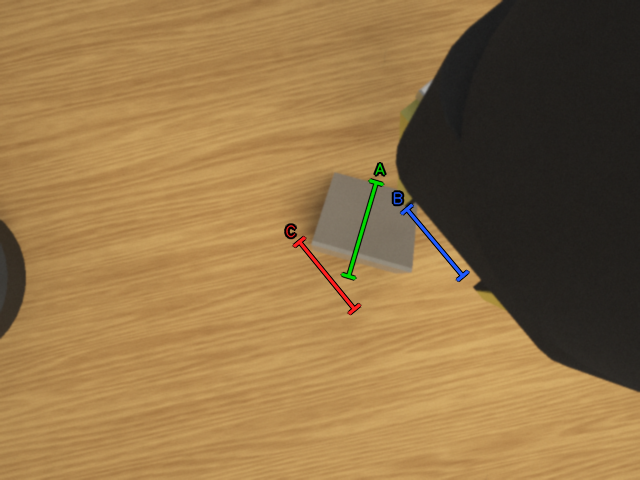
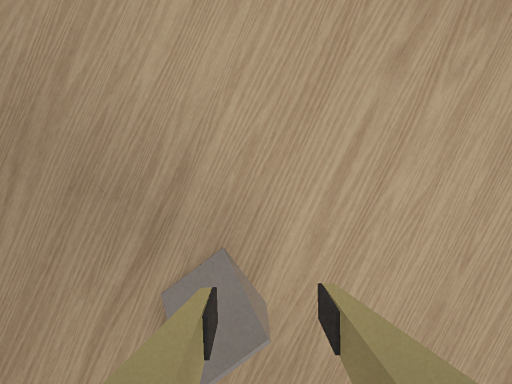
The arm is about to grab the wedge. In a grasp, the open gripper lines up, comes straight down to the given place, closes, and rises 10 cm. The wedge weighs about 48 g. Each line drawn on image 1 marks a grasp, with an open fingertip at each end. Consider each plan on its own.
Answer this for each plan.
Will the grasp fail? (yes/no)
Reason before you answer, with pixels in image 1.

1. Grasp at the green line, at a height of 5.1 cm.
Open fingertips: (348, 276) and (376, 182)
Way in: clear.
Between the pads: nothing. They close 0.5 cm short of it.
Answer: yes

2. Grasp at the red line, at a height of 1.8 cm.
Open fingertips: (299, 241) and (354, 309)
Way in: clear.
The fingers overlap it by 2.9 cm from their tips.
They only catch its edge, so the first finger pushes it aside.
Answer: yes
